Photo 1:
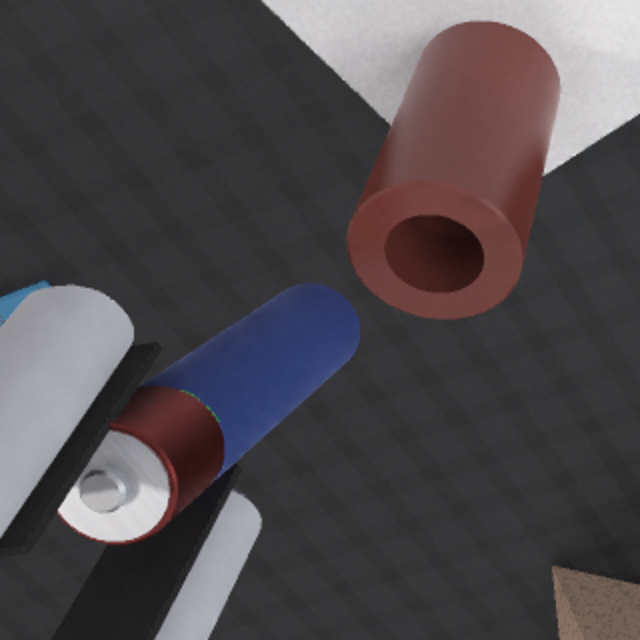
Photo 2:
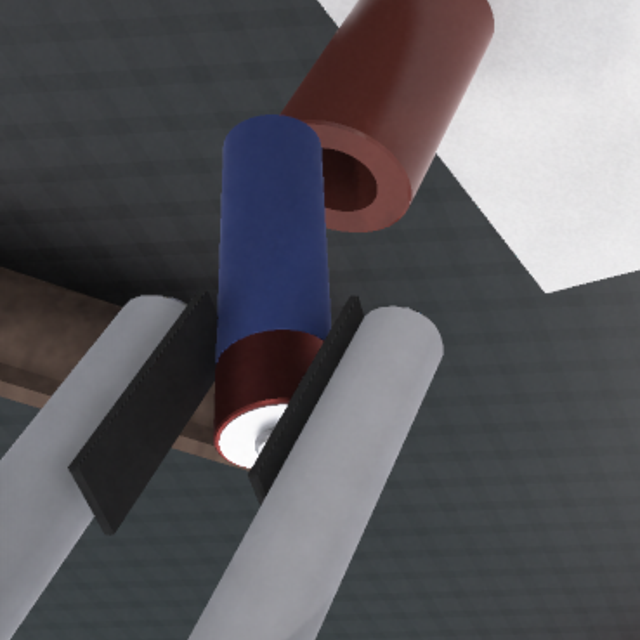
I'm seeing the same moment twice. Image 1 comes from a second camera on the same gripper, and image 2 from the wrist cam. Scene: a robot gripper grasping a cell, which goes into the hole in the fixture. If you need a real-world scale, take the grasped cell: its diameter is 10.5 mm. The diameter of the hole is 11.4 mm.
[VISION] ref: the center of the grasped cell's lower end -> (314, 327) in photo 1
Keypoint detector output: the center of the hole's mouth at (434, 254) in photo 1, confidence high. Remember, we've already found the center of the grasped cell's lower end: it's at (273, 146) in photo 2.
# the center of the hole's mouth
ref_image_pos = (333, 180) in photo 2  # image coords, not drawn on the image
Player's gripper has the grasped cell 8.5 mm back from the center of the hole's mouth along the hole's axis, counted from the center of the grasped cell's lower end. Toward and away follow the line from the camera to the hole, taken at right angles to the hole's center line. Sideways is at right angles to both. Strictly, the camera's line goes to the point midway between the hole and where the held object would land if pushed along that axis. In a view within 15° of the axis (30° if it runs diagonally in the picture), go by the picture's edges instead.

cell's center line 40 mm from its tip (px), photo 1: (134, 466)
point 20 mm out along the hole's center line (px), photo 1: (398, 367)
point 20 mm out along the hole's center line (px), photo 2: (270, 289)
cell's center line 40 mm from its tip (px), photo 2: (276, 404)
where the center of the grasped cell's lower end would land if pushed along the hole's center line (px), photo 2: (301, 104)
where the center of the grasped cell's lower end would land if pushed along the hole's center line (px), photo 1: (333, 281)
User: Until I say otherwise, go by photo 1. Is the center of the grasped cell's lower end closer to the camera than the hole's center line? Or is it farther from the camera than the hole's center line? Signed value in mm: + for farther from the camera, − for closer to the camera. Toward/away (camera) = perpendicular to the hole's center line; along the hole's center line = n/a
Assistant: 8.5
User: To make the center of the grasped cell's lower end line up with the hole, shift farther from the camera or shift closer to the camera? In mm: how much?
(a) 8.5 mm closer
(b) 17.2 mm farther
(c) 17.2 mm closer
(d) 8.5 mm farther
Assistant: a
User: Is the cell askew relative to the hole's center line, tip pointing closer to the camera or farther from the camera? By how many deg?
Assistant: farther, 19°
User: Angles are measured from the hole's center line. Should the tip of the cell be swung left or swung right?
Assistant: It should be swung left.
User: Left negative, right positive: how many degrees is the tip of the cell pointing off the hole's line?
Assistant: 12°
